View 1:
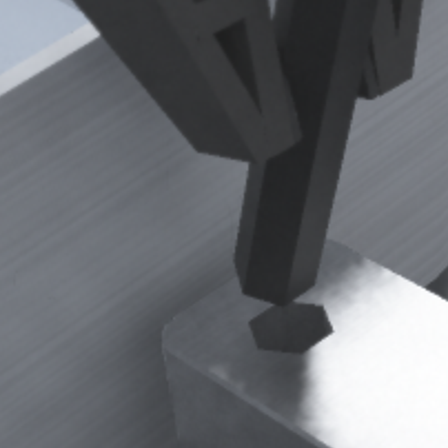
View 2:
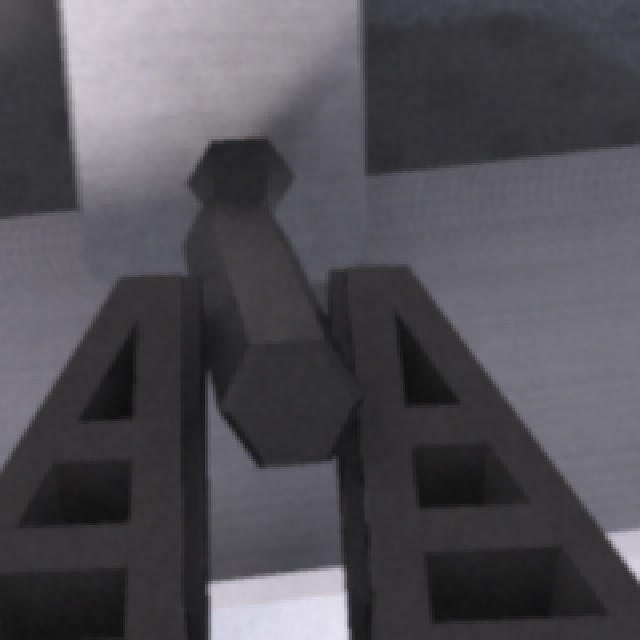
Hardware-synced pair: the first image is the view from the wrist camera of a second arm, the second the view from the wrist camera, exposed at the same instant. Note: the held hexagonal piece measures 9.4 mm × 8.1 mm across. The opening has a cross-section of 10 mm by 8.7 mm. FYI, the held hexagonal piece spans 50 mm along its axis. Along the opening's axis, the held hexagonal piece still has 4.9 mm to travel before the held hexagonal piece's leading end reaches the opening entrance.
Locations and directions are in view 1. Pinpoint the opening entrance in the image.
(290, 327)
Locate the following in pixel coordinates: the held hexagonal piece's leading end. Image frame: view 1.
(273, 276)
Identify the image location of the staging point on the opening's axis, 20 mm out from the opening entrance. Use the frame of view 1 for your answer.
(274, 178)
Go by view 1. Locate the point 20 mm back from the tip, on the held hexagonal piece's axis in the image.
(295, 161)
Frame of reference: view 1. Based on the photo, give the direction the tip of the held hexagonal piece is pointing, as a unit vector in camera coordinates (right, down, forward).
[-0.11, 0.55, 0.83]
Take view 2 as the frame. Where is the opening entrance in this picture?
(241, 180)
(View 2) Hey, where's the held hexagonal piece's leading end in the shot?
(234, 239)
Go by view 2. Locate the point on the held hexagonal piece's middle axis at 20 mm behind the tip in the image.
(253, 293)
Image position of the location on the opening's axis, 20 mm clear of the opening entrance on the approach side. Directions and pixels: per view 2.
(252, 305)
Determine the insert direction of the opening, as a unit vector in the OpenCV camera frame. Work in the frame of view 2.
[-0.09, -0.49, 0.87]
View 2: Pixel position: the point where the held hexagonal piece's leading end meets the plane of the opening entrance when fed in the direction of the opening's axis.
(231, 210)
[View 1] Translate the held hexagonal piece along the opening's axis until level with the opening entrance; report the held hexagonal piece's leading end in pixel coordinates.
(277, 311)
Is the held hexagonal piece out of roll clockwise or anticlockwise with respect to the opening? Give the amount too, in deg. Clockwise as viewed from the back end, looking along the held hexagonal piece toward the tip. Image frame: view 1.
0°
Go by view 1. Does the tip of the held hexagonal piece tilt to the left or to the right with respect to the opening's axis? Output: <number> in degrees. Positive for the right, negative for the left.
-10
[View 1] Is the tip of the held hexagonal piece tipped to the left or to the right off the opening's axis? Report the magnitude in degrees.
10° left
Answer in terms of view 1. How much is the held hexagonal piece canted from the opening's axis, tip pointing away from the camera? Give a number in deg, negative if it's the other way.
17
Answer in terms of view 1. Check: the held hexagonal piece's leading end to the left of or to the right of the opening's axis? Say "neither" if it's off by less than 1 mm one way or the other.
left
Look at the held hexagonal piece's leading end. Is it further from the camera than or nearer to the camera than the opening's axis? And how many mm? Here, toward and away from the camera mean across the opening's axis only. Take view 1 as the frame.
3.1 mm further
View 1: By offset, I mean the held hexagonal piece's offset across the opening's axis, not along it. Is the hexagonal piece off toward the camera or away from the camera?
away from the camera
